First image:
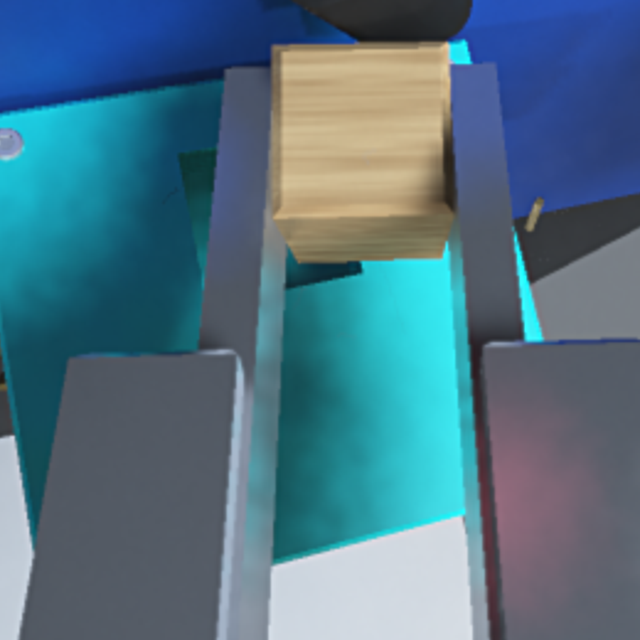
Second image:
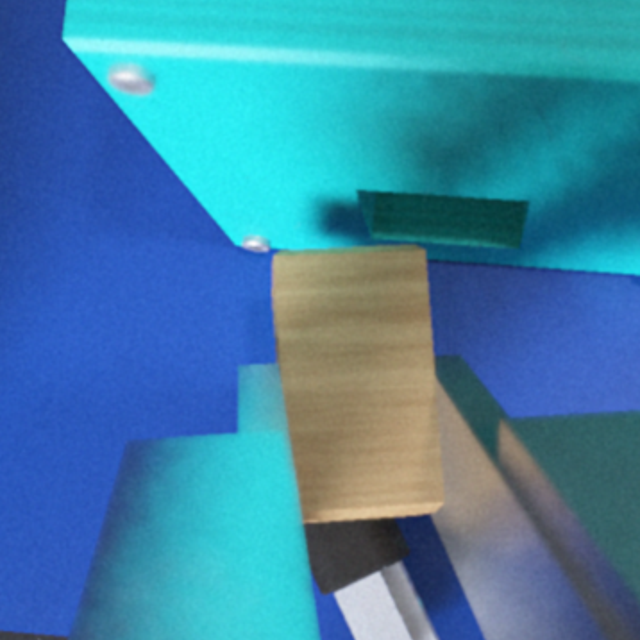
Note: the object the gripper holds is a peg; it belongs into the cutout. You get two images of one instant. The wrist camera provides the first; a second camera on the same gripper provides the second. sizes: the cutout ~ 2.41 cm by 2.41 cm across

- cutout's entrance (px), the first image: (270, 213)
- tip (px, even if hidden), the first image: (369, 192)
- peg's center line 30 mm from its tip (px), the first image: (363, 142)
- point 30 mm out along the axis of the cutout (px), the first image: (283, 160)
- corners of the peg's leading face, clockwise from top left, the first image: (306, 133), (429, 130), (433, 252), (307, 255)
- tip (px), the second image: (343, 265)
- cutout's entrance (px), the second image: (443, 221)
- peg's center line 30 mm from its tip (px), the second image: (357, 466)
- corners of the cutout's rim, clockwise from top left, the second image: (355, 189), (530, 200), (520, 248), (371, 238)
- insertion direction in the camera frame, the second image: [0.10, -0.99, 0.06]
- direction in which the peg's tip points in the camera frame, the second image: [-0.07, -0.99, 0.08]
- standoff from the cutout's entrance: 0.0081 m
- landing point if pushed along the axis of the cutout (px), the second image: (348, 212)
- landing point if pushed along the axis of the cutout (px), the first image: (361, 205)
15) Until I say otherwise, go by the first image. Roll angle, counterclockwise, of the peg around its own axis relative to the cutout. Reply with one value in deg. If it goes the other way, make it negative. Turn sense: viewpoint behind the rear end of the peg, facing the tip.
-12
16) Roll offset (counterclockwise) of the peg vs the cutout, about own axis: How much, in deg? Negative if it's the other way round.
-12
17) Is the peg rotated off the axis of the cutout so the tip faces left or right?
right
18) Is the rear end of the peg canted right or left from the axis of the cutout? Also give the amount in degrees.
left, 9°
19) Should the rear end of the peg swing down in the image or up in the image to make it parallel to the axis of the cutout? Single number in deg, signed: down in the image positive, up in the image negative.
-3
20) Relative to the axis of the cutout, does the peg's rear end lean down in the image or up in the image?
down
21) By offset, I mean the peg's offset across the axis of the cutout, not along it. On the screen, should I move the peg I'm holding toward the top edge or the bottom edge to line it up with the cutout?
bottom
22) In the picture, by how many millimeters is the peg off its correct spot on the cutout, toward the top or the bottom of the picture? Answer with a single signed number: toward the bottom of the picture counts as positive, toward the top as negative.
-2.1 mm
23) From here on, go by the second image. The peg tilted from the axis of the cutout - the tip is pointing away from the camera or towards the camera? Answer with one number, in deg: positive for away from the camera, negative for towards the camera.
1
